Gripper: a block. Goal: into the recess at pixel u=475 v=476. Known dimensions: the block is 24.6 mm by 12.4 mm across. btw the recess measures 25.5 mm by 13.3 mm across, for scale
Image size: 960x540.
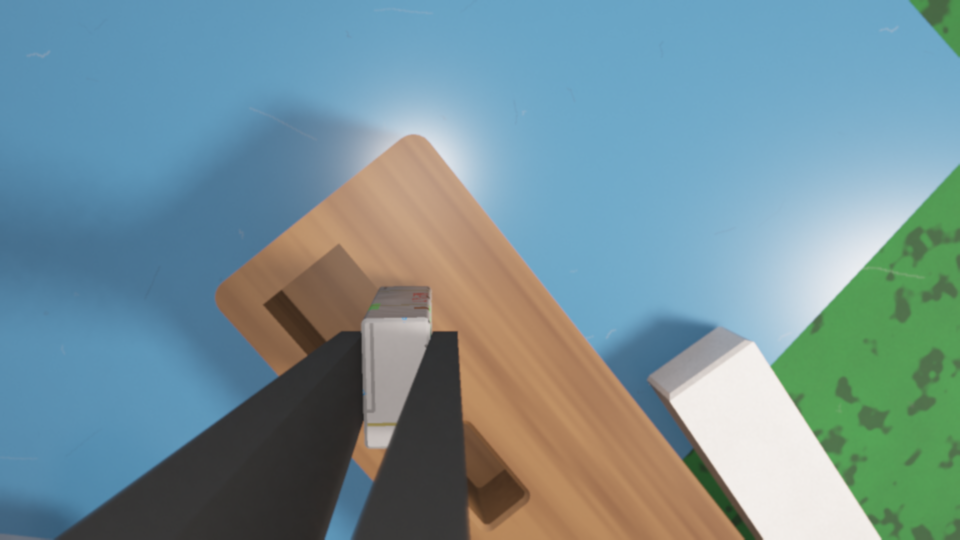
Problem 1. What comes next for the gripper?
Twist the block 38.3° counterclockwise, as seen from its back end. Shift the block 13.2 mm right and 37.9 mm away from the camera. Then push it straight in.
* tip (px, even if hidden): (405, 336)
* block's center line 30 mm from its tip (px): (399, 371)
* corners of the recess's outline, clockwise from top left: (422, 456), (464, 422), (527, 496), (486, 529)
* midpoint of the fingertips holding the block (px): (401, 365)
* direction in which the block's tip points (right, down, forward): [-0.07, -0.13, 0.99]
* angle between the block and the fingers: 5.1°
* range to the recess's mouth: 18.1 cm
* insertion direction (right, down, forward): [-0.09, -0.14, 0.99]
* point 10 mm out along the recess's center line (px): (479, 495)
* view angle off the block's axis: 13.3°
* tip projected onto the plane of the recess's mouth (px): (405, 335)
